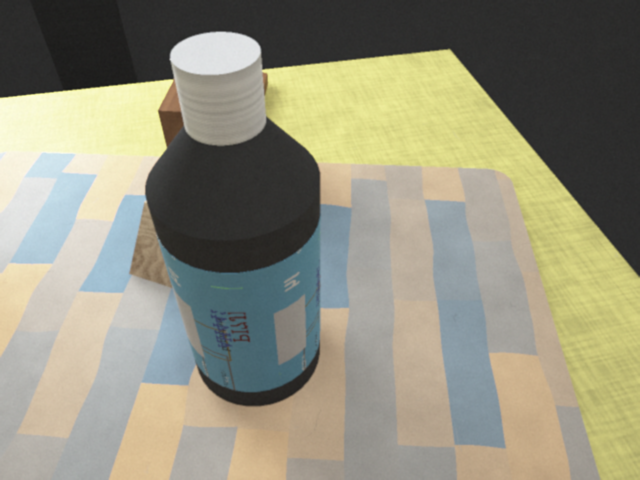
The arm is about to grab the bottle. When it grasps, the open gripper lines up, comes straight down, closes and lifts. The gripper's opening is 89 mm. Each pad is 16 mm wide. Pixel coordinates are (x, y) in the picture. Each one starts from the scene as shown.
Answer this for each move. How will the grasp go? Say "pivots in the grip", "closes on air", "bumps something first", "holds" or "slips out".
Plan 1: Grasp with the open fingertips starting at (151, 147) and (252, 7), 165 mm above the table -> holds
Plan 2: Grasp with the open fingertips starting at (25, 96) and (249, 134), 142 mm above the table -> bumps something first
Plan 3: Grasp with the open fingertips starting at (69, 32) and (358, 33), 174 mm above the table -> closes on air
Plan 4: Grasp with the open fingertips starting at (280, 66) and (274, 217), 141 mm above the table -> slips out
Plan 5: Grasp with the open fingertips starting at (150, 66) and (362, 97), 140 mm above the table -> closes on air
